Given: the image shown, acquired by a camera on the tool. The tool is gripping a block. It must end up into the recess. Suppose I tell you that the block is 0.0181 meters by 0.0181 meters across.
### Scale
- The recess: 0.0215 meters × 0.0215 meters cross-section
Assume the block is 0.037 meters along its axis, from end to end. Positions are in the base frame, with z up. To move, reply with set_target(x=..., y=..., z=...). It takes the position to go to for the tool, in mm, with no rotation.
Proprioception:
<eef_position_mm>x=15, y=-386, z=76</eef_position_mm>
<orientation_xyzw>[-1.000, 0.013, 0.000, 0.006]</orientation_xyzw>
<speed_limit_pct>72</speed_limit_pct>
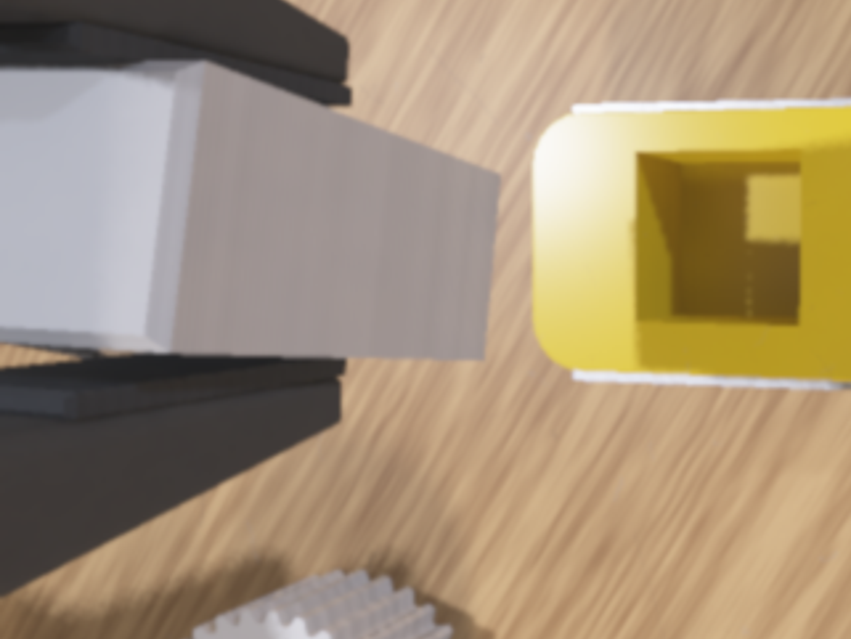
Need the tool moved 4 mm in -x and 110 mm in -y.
set_target(x=11, y=-496, z=76)
